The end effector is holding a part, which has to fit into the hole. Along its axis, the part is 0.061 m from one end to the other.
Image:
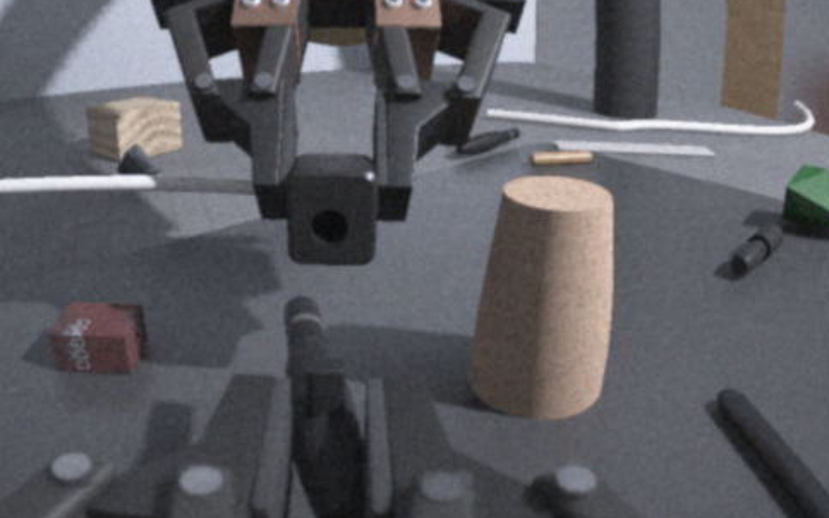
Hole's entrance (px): (329, 227)
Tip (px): (300, 311)
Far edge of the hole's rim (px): (327, 245)
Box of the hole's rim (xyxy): [310, 209, 348, 245]
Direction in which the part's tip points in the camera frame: [-0.12, -0.28, 0.95]
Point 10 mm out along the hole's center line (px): (328, 243)
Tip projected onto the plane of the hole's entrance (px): (305, 281)

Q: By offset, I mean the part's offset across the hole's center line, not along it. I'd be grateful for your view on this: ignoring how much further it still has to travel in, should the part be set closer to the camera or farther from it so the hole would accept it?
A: closer

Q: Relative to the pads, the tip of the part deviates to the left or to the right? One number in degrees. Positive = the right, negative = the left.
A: -9

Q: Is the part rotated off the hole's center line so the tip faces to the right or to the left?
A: Left

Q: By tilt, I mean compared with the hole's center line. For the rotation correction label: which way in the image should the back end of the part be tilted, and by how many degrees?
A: Left, 9°
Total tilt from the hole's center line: 9 deg
